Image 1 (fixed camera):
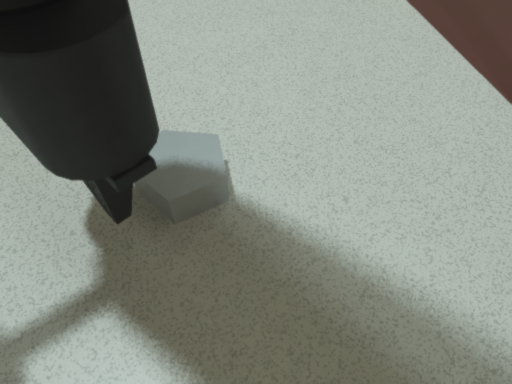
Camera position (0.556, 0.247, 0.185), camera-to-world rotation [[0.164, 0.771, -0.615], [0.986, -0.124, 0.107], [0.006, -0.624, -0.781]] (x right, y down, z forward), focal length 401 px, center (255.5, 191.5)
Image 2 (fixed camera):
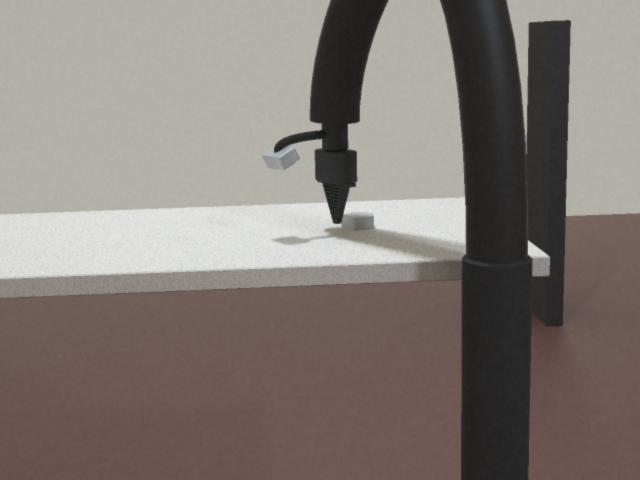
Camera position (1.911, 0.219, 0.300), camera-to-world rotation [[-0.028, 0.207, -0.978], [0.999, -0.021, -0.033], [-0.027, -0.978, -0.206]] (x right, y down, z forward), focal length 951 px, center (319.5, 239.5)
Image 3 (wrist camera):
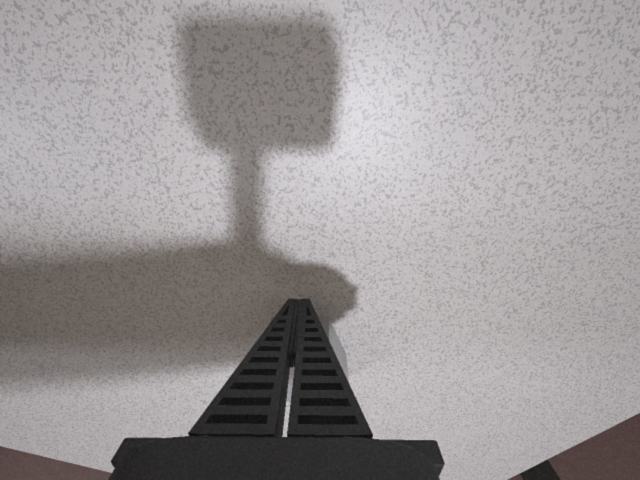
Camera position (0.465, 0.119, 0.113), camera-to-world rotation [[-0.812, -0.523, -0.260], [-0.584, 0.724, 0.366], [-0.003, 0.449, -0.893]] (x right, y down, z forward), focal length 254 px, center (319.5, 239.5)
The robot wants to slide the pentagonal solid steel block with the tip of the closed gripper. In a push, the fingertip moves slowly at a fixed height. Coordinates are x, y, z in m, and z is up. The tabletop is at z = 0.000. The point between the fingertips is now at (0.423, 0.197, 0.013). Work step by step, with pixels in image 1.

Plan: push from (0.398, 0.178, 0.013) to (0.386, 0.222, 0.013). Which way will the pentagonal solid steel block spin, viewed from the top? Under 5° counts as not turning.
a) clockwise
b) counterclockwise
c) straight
Center of mass: (183, 173)
Path: (85, 182) to (165, 157)
Looking along the push, its line passes 0.015 m left of the center of mass.
Pushing on the left turns it clockwise.
Answer: a
